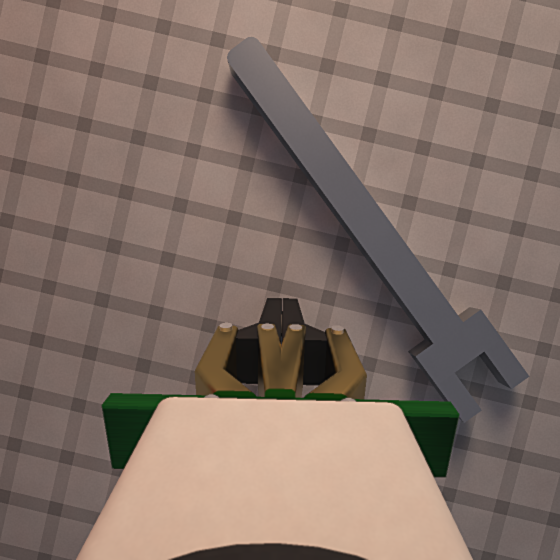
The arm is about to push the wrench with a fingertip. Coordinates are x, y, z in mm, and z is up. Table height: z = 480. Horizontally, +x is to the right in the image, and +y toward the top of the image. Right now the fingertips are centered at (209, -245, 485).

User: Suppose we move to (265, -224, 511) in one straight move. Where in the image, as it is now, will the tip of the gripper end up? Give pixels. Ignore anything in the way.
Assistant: (424, 273)

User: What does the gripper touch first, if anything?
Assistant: Nothing
